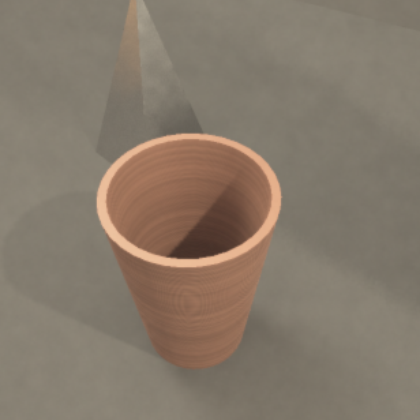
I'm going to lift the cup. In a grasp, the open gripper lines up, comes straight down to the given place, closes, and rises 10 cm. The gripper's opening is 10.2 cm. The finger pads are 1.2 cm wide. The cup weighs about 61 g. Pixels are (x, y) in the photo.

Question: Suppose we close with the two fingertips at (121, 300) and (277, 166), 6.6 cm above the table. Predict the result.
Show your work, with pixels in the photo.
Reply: Way in: clear.
The fingers overlap it by 3.2 cm from their tips.
Width at the pads: 6.9 cm
Once gripped, the pads press on it head-on.
Weight: about 61 g
Center of mass: (193, 272), 0.2 cm horizontally from the middle of where it's gripped
The pads can hold that.
Answer: It's held firmly, and lifts cleanly.
